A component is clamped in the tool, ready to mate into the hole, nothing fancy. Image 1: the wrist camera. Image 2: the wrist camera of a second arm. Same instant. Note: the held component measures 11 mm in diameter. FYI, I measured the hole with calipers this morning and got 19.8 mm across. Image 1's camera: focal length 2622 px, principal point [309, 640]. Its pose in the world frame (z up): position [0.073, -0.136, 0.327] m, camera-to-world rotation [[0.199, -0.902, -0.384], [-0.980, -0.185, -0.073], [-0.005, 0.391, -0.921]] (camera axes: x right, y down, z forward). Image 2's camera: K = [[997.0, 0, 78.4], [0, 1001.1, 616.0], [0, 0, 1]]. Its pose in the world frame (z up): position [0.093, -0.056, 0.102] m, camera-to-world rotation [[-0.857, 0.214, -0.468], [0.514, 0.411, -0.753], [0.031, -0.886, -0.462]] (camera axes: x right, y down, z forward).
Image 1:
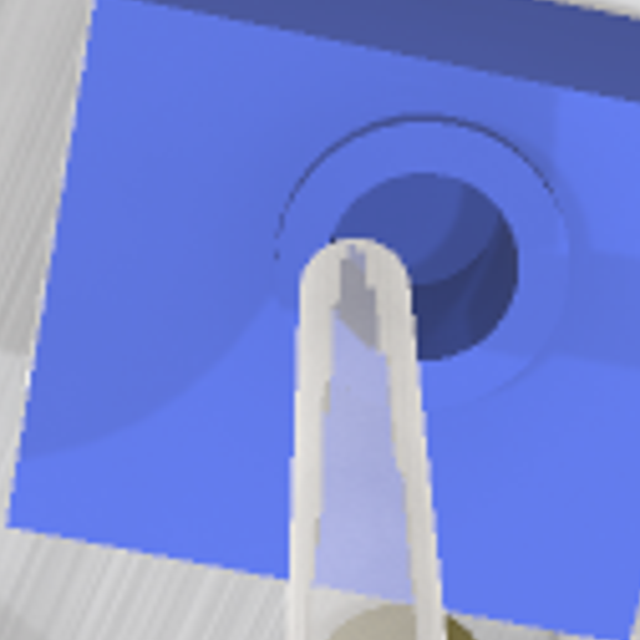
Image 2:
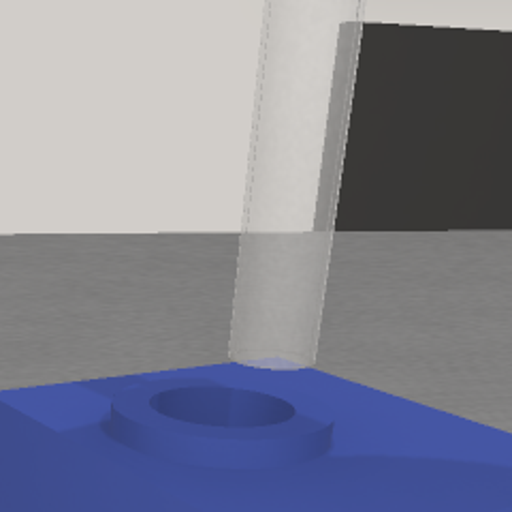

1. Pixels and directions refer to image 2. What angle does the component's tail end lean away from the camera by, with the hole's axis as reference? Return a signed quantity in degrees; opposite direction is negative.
0
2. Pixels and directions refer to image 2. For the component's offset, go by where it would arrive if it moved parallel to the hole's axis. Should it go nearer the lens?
No
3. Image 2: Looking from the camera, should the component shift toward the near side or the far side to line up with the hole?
Far side
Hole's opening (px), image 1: [422, 268]
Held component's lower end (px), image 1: [354, 292]
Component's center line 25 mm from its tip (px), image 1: [357, 366]
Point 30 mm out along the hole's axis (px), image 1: [433, 353]
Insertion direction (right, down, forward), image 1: [0.01, -0.39, 0.92]
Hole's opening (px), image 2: [221, 405]
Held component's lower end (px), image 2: [271, 358]
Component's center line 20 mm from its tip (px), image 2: [292, 189]
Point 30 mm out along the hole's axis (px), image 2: [245, 162]
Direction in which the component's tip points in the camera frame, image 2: [-0.03, 0.89, 0.46]
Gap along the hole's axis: 7.6 mm
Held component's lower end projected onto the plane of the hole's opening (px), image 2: [264, 417]
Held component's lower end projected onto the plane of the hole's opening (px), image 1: [354, 272]
